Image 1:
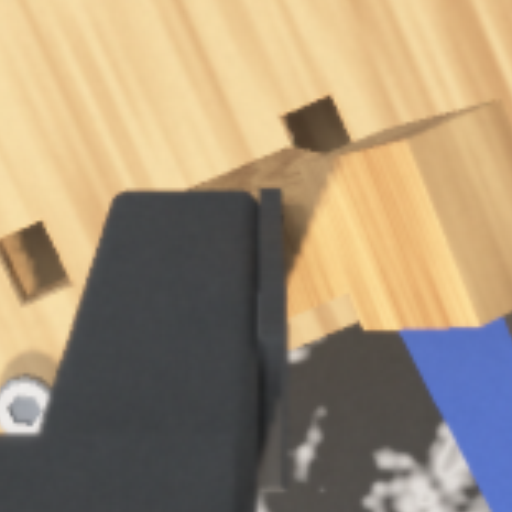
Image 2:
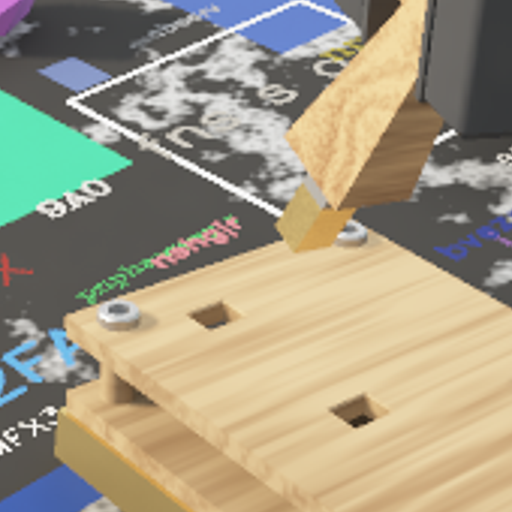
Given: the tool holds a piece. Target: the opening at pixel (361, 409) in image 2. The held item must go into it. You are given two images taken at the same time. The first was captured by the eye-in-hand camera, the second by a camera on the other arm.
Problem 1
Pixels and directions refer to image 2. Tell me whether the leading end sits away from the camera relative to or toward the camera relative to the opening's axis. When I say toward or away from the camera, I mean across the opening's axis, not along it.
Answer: Away
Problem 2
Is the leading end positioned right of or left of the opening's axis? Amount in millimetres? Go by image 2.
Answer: Left, 10.2 mm
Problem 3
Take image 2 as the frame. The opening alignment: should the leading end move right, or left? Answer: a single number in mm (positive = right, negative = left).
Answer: 10.2
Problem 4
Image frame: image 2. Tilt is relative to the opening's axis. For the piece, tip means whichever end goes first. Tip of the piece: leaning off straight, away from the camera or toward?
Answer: Away
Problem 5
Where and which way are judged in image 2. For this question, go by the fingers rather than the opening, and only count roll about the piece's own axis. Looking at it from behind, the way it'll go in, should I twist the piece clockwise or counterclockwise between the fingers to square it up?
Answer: clockwise
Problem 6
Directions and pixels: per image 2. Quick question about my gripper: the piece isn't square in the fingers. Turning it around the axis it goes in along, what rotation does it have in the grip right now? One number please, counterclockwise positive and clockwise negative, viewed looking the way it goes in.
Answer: 23°
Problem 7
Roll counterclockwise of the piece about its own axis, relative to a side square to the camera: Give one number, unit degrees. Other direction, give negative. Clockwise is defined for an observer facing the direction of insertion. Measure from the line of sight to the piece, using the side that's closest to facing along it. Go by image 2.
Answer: -34
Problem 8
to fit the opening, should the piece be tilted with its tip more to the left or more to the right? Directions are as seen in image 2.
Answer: right
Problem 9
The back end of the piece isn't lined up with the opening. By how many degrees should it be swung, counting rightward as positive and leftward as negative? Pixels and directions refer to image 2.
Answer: -22°
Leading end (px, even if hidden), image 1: (200, 255)
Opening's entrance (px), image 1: (320, 137)
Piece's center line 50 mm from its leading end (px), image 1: (442, 219)
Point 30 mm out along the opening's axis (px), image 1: (330, 204)
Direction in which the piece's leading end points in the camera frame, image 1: [-0.34, 0.09, 0.94]
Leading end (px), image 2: (302, 237)
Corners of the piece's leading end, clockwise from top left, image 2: (274, 226), (311, 220), (329, 247), (293, 254)
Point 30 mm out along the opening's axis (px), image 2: (385, 209)
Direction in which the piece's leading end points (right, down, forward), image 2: [-0.42, 0.57, 0.70]
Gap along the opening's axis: 21.0 mm
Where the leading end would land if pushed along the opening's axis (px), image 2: (290, 371)
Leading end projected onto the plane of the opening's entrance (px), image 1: (206, 203)
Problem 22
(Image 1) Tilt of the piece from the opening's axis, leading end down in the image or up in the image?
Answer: Down
